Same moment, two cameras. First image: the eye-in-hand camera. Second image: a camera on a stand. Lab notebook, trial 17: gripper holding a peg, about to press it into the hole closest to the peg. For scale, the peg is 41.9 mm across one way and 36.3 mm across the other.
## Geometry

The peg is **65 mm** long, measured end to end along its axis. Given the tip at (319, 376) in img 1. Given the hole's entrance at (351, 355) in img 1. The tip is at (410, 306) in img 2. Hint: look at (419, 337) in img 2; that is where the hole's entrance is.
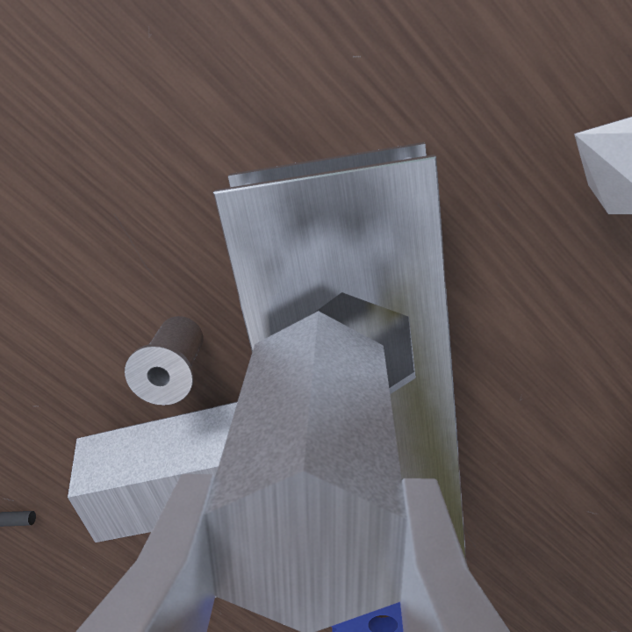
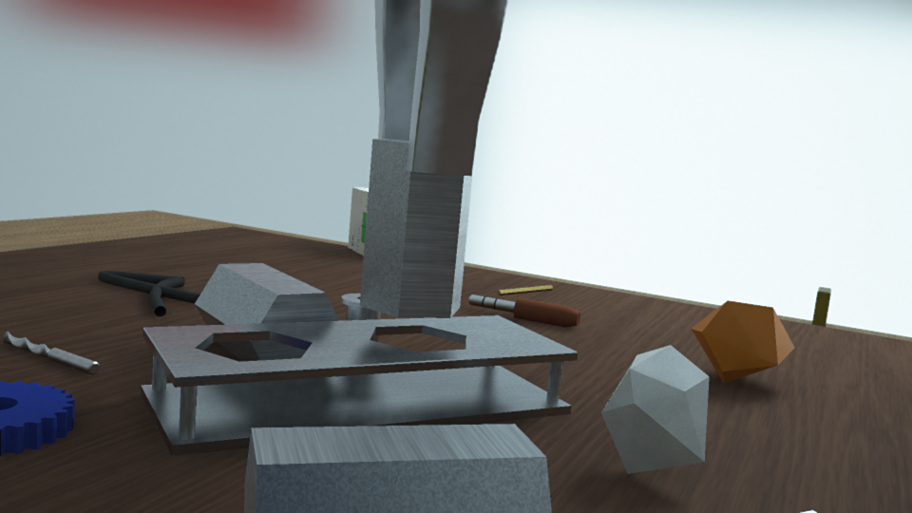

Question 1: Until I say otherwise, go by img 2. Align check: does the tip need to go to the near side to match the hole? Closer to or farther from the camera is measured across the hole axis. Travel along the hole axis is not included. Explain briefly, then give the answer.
Img 2: tip at (410, 306), hole at (419, 337)
Img 1: tip at (319, 376), hole at (351, 355)
Let g be the gap along the axis, d the offset away from img 2's camera, and s the offset to the right in img 2
s ≈ -4.4 mm
In img 2 it looks 12.0 mm out along the axis: 0.97 g + 0.25 d = 12.0
In img 1 it looks -9.7 mm across the axis (right is positive): -0.93 d + 0.36 s = -9.7
Solving: g = 10.1 mm, d = 8.7 mm
So: Yes
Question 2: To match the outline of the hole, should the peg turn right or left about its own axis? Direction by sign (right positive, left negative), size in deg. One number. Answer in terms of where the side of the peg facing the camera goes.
9
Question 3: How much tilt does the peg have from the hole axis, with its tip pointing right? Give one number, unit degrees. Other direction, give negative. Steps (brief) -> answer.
Tip at (410, 306)
50 mm back along its center line: (421, 181)
If it were straight, that would be at (421, 181)
The difference has a component of 0.0 px right
At about 2.57 px/mm, that's 0.0 / 2.57 = 0.0 mm
Its back end leans asin(0.0 / 50) = 0° that way
So: 0
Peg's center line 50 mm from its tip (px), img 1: (310, 501)
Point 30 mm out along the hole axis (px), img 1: (353, 412)
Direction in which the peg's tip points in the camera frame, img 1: [0.04, -0.43, 0.90]
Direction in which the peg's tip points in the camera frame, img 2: [-0.09, 0.98, 0.16]
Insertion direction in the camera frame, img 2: [-0.09, 0.98, 0.16]
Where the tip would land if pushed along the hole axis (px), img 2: (408, 331)
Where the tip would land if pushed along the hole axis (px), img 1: (320, 359)
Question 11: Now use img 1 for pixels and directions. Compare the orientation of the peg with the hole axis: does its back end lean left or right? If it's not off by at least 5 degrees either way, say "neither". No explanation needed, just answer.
neither
